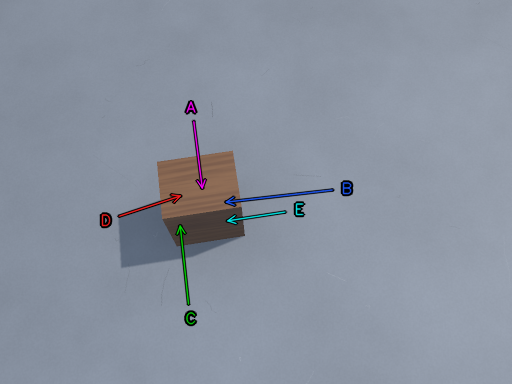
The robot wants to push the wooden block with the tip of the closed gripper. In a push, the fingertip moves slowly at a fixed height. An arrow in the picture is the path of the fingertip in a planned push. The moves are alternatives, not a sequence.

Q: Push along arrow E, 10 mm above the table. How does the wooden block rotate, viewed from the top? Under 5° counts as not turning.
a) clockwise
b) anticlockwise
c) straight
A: a

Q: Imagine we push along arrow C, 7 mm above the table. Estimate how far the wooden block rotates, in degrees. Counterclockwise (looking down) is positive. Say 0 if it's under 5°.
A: -27
